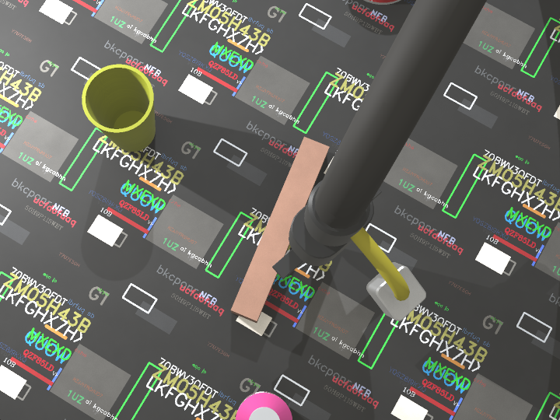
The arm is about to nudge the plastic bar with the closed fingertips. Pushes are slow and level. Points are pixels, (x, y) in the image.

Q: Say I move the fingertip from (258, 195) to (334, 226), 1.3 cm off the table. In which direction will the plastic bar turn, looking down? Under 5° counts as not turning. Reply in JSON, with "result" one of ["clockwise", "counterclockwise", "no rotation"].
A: {"result": "clockwise"}
